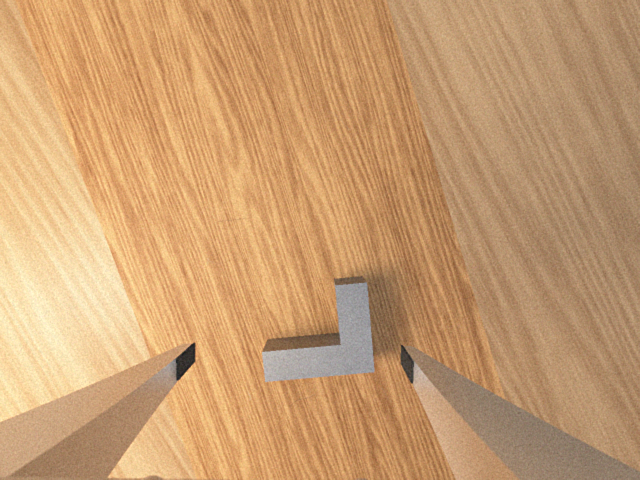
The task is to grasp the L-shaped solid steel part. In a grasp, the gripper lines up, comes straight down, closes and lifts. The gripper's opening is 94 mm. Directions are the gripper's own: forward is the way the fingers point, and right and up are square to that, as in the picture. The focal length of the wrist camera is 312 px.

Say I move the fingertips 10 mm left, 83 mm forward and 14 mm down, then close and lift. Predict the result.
A finger hits the L-shaped solid steel part on the way in.
